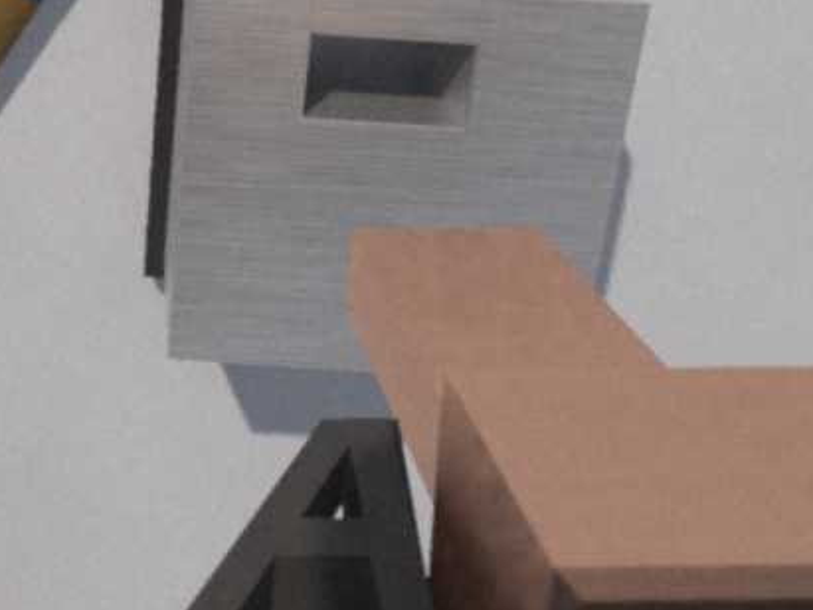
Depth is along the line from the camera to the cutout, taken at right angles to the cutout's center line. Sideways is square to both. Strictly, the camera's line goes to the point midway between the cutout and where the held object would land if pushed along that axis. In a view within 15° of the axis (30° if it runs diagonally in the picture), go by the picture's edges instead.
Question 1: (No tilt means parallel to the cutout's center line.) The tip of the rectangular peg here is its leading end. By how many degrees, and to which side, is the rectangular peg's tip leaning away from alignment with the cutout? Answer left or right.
2 degrees, left
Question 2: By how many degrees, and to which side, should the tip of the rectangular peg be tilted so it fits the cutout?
2° to the right
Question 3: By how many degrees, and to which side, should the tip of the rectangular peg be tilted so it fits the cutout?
2° to the right
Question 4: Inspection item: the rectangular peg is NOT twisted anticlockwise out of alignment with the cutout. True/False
False
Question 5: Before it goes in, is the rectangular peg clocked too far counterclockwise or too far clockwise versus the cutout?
counterclockwise
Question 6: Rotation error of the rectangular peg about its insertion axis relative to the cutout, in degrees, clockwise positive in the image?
-4
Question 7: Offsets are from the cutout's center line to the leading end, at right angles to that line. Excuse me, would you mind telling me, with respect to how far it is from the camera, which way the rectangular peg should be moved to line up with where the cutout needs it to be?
Nearer the camera
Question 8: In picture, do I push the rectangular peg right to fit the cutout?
Yes
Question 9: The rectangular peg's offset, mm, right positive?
-4.8 mm
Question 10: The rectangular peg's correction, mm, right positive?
4.8 mm
